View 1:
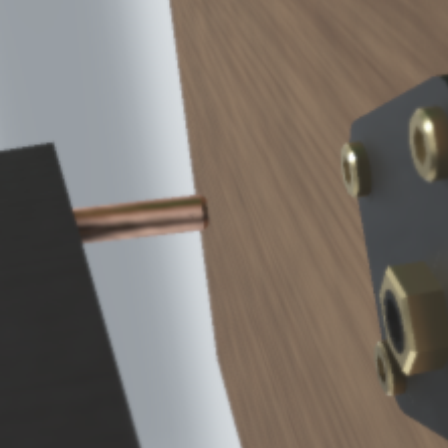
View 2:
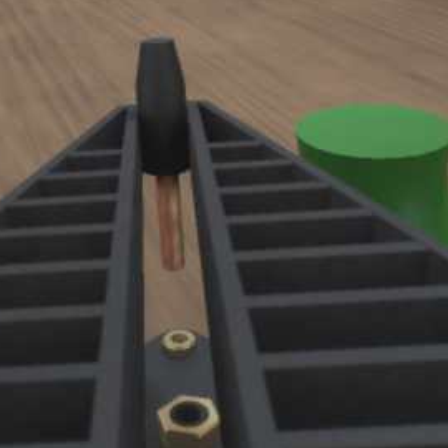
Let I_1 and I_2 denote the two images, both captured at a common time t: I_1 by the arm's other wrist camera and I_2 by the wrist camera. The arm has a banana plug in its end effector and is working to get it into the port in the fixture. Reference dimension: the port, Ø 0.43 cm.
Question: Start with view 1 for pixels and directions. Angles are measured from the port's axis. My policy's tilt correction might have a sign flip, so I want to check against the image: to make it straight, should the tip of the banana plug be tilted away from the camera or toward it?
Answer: The tip should be tilted away from the camera.
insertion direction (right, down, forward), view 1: [0.99, -0.17, 0.02]
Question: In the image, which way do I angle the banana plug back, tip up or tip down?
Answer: Tip up
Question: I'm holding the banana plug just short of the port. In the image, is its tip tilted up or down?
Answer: Down
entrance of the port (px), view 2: (189, 414)
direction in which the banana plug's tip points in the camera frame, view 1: [0.99, -0.11, -0.05]
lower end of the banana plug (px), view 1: (207, 211)
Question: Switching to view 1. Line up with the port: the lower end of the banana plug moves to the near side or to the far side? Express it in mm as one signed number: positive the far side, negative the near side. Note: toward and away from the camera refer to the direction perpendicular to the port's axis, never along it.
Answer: -15.0
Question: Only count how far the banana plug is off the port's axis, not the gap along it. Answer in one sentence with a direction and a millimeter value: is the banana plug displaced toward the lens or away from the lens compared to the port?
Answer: It is displaced 15.0 mm away from the lens.
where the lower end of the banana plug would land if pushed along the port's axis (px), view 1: (336, 190)
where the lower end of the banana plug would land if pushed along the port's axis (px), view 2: (178, 337)
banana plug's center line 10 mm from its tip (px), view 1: (117, 221)
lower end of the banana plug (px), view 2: (173, 267)
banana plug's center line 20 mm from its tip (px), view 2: (165, 157)
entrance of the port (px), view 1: (394, 321)
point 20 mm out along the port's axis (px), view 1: (184, 357)
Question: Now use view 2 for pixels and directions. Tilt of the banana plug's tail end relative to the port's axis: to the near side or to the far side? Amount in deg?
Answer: 5.4 degrees to the far side
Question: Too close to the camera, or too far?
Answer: Too far.
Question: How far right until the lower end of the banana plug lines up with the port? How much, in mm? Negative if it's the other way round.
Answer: 1.1
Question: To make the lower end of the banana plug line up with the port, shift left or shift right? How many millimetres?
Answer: 1.1 mm right
